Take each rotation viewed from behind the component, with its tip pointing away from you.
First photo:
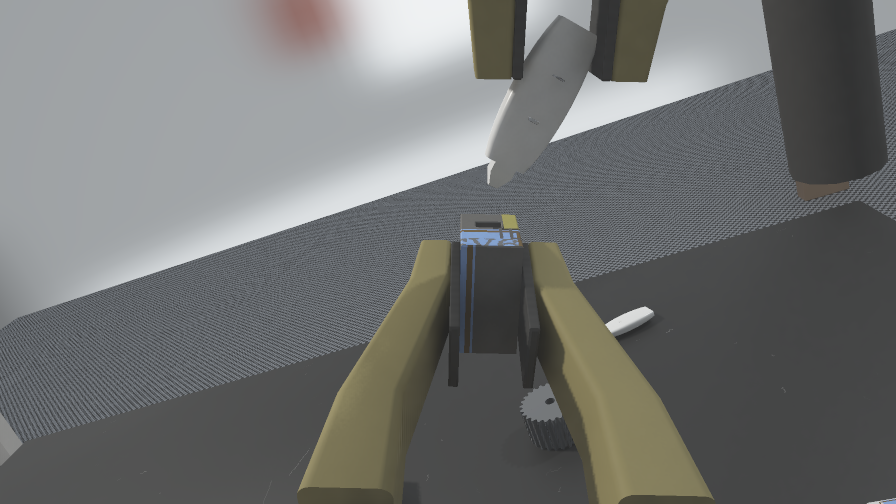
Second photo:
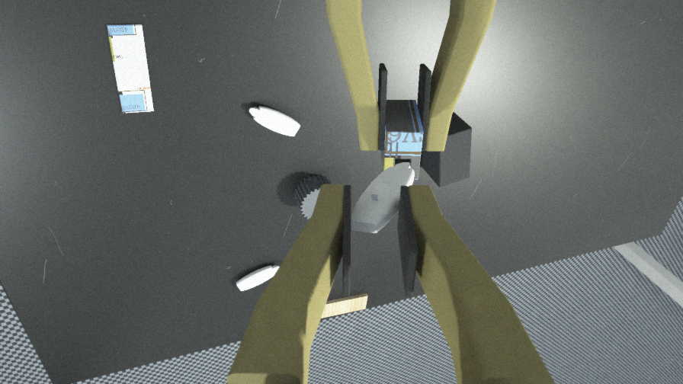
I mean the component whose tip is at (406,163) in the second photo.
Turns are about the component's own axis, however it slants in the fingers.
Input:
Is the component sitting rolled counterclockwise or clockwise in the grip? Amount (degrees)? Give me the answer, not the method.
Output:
counterclockwise, 13.9°

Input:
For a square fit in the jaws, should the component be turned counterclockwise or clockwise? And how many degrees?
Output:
clockwise, 13.9°
